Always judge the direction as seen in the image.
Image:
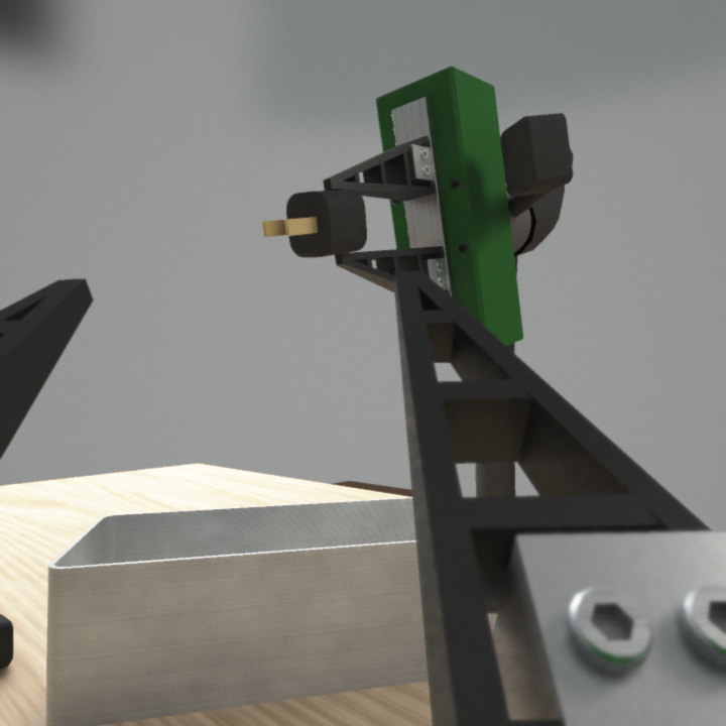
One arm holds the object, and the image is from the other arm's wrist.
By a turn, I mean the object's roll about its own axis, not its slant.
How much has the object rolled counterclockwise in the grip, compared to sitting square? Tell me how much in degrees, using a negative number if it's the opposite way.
-8
